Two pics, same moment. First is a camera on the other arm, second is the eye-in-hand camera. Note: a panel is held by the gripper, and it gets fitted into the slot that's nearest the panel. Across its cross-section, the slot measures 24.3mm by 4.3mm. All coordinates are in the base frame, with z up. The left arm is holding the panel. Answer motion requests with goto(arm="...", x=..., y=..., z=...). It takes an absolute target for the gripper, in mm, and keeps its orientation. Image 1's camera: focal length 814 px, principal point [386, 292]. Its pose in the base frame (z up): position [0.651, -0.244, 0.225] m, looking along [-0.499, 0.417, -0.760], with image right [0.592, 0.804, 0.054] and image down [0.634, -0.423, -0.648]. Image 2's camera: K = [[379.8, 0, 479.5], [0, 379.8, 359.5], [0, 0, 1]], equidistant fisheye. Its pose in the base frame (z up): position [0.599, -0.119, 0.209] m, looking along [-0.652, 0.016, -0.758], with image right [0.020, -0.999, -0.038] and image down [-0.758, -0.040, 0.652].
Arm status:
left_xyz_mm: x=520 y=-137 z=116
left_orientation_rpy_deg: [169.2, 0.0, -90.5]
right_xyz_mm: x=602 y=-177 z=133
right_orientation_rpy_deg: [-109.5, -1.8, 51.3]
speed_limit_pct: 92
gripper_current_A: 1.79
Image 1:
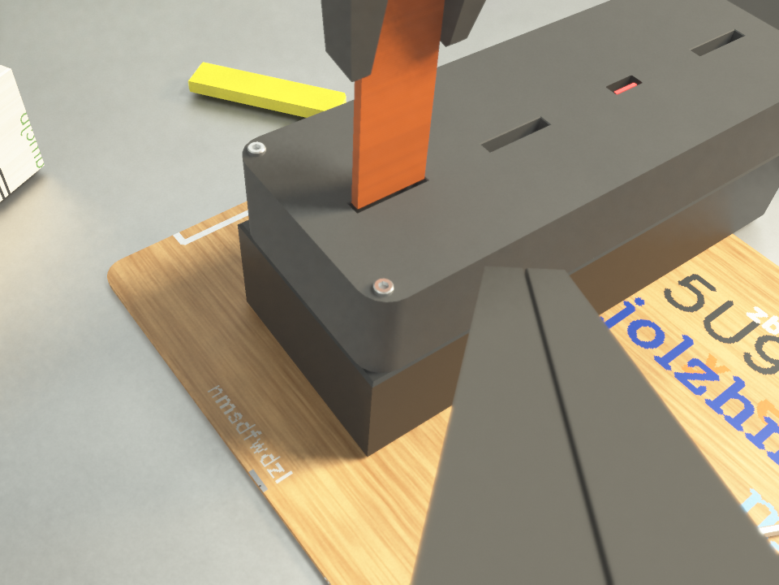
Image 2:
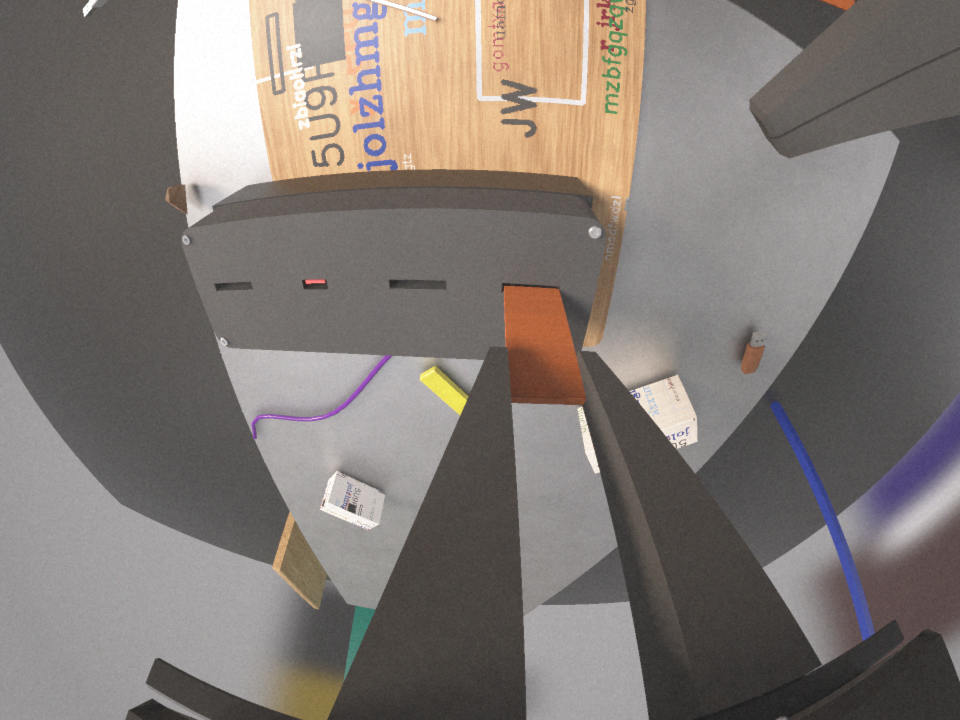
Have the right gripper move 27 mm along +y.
goto(arm="right", x=602, y=-150, z=133)

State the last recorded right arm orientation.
[-109.5, -1.8, 51.3]
